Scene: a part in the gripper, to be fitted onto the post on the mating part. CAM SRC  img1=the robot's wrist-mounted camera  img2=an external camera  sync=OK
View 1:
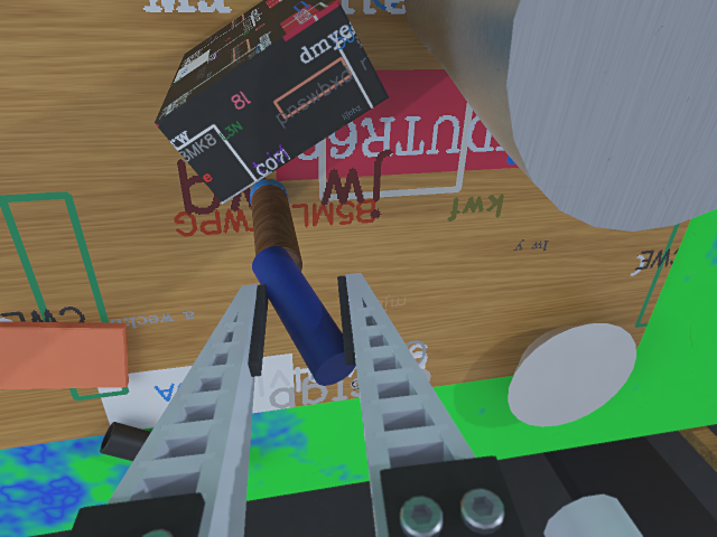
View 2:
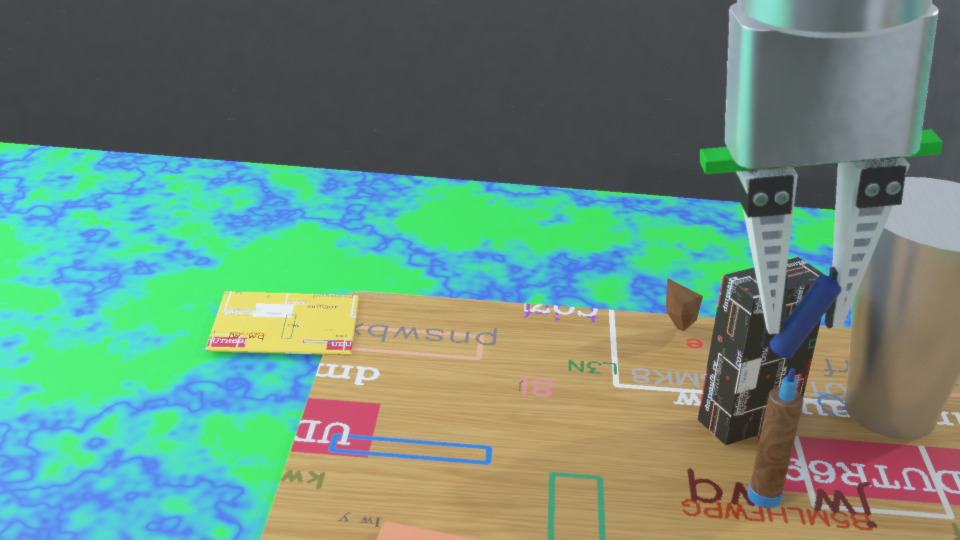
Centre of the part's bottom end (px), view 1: (270, 261)
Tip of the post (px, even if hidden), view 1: (283, 292)
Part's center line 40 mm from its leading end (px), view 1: (336, 368)
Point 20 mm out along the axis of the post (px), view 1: (290, 336)
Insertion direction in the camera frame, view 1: [-0.21, -0.51, 0.83]
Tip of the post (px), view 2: (792, 369)
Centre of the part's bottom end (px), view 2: (781, 349)
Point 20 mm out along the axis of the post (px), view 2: (801, 329)
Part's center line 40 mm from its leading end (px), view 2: (829, 284)
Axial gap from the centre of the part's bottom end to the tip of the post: 1.9 mm
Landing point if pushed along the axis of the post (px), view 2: (780, 353)
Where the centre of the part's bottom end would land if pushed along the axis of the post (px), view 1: (269, 257)
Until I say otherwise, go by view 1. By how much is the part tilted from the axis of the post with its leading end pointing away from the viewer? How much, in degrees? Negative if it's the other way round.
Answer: -12
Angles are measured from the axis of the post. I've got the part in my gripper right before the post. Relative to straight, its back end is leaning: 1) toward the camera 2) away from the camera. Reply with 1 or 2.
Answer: 2
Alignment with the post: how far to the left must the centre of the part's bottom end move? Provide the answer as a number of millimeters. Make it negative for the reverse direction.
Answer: -2.5
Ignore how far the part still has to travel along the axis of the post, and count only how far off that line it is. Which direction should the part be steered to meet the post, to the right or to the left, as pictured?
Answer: It should be steered to the right.
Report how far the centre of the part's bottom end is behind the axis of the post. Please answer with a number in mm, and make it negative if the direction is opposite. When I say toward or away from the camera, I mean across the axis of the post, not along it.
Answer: -12.3
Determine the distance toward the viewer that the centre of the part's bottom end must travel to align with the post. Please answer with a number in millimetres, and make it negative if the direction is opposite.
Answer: -12.3
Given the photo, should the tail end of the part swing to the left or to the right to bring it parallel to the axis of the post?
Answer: Left
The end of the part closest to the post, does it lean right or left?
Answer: It leans left.
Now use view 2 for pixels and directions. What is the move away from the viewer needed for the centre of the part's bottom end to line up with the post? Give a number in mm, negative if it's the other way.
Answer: -10.8
